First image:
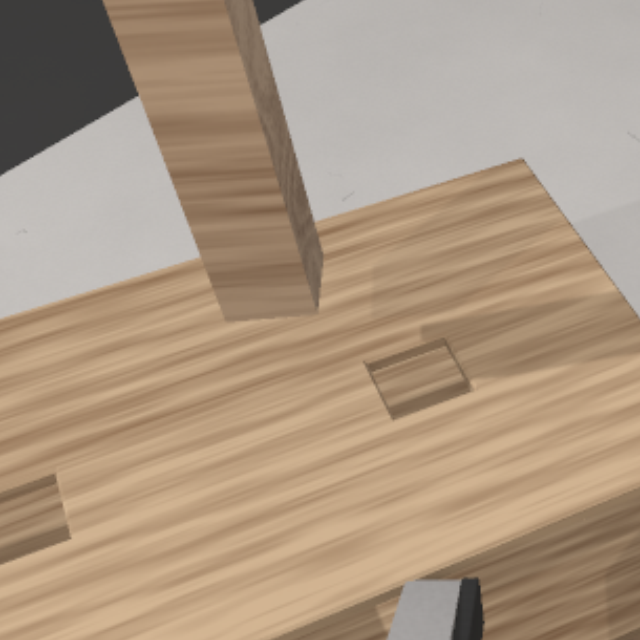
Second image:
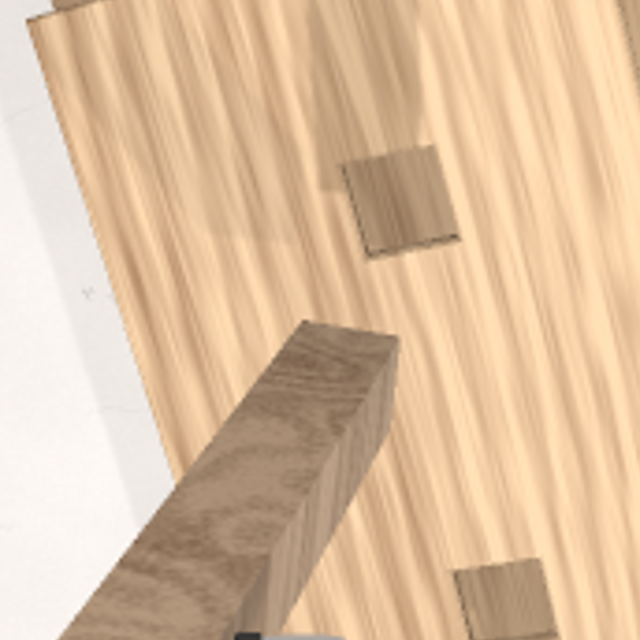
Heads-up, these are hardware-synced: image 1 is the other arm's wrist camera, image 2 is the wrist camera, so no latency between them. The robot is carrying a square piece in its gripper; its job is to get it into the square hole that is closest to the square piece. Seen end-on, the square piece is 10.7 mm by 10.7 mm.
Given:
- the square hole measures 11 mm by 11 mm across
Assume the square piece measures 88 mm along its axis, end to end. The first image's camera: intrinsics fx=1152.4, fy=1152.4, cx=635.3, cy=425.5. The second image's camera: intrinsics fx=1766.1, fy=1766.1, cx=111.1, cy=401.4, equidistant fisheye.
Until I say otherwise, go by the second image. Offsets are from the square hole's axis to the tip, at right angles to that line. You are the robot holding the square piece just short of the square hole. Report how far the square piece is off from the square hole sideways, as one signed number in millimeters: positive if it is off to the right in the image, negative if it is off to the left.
-1.9 mm
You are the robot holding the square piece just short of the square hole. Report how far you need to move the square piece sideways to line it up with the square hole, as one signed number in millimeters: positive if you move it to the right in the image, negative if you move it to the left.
+1.9 mm
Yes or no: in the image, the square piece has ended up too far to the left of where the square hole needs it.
Yes
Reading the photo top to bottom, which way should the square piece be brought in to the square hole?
Toward the top
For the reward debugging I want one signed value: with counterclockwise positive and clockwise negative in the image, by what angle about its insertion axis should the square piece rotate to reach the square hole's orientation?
21°
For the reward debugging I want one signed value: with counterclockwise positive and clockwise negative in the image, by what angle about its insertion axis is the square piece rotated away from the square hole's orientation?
-21°
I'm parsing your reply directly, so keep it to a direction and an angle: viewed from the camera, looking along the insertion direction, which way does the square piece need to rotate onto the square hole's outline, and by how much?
counterclockwise 21°
